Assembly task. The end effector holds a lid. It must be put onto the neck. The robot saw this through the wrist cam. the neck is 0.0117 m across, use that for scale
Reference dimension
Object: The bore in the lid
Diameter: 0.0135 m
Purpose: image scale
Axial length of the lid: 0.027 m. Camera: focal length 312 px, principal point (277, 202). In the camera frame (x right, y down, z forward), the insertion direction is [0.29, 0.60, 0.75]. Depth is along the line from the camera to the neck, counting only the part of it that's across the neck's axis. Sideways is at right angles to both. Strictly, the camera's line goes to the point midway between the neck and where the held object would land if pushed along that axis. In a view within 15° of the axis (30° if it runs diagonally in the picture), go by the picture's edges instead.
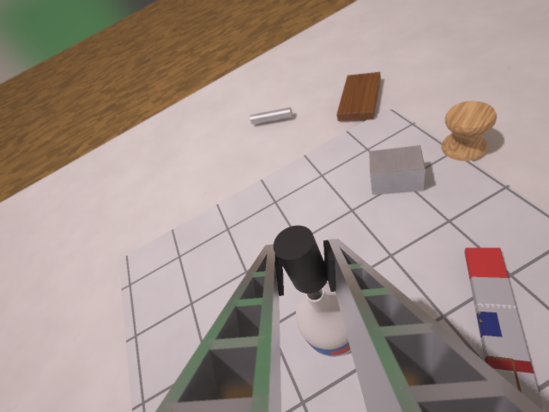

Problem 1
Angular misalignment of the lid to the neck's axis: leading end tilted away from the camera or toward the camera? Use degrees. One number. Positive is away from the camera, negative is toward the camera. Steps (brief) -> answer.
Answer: If it were straight, the lid would be seen about 27° from end-on
It's seen about 34° from end-on
Its top leans 34 - 27 = 7° away from the camera, so its leading end points toward the camera
Answer: -7
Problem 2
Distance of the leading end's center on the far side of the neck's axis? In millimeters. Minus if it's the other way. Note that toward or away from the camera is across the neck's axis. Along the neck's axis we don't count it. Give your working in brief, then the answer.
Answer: Leading end at (310, 276), neck at (314, 292)
Gap along the axis ≈ 43.9 mm
Pushed straight on, it lands at (326, 309)
Its miss has a component of 20.8 px toward the camera
Scale that way ≈ 1.69 px/mm
Offset = 20.8 / 1.69 = 12.3 mm
Answer: -12.3
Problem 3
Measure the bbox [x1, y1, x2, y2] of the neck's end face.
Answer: [304, 282, 324, 301]
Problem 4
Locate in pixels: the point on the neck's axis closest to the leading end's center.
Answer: (296, 257)
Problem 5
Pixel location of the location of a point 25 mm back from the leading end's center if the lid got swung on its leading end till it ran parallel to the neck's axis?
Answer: (297, 250)
